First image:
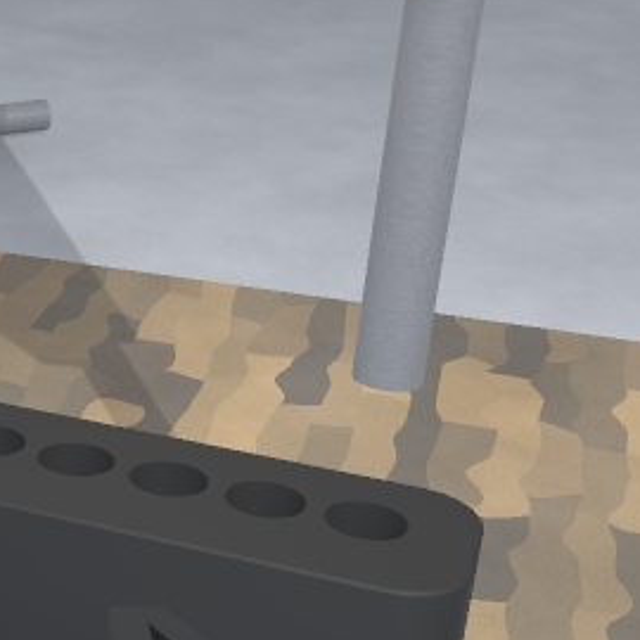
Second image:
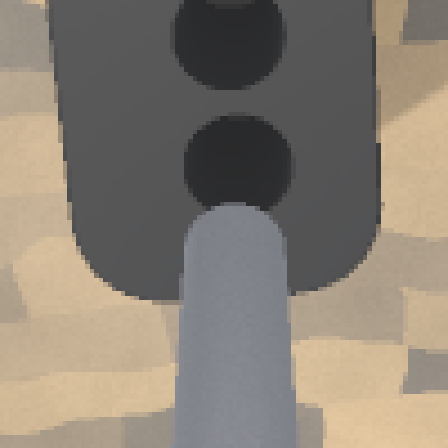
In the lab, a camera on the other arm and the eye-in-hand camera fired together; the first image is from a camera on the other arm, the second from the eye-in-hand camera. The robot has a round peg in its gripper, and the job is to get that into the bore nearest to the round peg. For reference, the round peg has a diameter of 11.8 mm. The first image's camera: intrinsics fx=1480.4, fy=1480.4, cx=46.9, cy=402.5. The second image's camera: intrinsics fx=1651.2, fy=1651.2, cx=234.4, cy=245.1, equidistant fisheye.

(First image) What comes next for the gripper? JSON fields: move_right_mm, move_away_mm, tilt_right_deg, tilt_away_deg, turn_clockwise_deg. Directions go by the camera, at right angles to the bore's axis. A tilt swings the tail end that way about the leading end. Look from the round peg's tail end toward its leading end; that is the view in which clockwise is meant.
{"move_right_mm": 0.1, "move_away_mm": 0.5, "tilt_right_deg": 0, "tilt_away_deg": 0, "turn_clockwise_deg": 0}
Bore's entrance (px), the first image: [366, 520]
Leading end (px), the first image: [387, 378]
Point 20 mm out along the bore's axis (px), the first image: [382, 415]
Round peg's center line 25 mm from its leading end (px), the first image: [408, 234]
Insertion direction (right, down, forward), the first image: [-0.05, 0.92, 0.39]
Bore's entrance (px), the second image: [238, 166]
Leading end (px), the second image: [234, 249]
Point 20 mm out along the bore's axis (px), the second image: [238, 226]
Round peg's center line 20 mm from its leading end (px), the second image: [234, 326]
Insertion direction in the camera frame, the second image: [0.00, -0.40, 0.91]
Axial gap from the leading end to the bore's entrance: 26.9 mm
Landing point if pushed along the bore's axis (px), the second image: [234, 167]
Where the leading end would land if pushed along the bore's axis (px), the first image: [365, 521]
